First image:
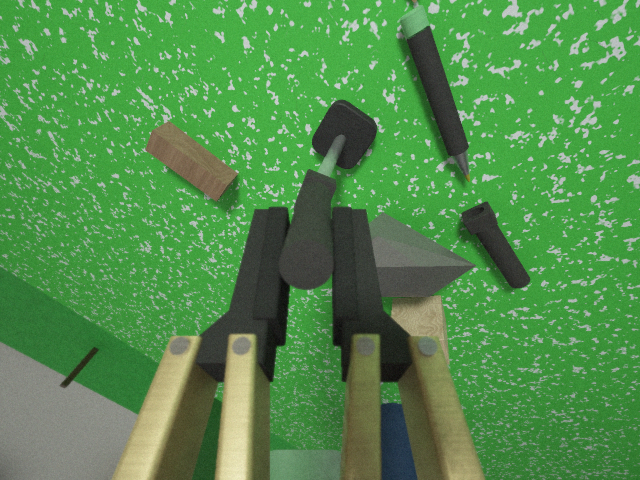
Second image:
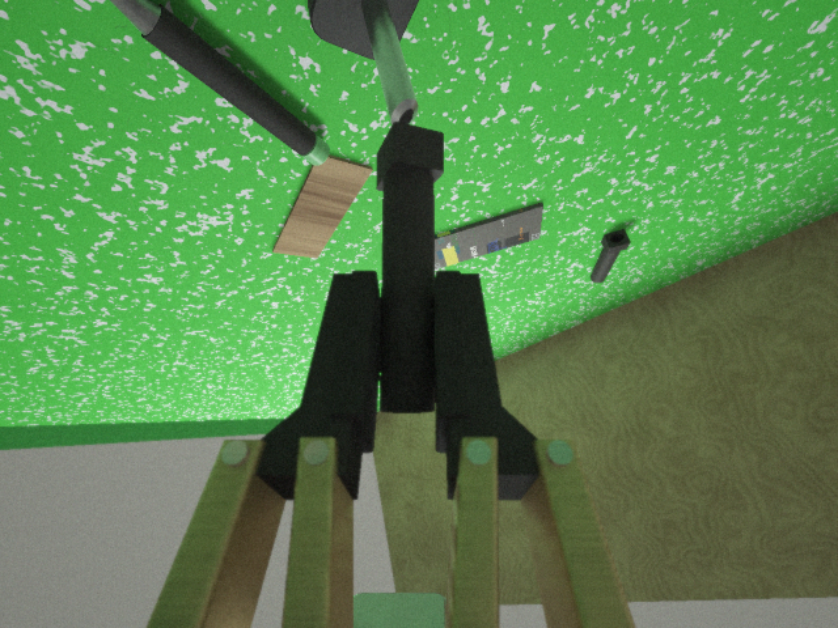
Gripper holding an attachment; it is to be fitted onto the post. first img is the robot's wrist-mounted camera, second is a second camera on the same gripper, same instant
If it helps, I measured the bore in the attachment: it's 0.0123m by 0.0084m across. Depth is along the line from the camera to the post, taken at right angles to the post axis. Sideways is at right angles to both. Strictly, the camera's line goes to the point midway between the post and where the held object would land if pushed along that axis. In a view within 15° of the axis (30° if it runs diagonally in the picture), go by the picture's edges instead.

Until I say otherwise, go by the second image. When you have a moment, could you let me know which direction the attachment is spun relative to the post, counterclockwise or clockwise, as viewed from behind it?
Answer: Counterclockwise
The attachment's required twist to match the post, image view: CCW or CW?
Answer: CW
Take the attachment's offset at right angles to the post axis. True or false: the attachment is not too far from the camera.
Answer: False
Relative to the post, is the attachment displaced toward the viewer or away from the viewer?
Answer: Away from the viewer
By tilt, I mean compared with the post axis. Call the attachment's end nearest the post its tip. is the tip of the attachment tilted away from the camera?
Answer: no
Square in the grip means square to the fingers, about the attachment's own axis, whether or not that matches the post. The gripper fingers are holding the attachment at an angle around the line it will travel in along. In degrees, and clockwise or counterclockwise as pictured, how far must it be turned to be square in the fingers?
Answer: 22 degrees, counterclockwise
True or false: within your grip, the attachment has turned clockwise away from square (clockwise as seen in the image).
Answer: True
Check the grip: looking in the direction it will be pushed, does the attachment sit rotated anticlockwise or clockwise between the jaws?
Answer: It sits rotated clockwise between the jaws.
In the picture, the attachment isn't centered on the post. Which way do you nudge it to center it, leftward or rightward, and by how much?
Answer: Rightward, 1 mm
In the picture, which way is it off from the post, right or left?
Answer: left
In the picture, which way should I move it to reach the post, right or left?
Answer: right
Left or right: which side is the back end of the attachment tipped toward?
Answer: Left
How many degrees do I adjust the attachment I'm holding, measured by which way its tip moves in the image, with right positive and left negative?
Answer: -15°
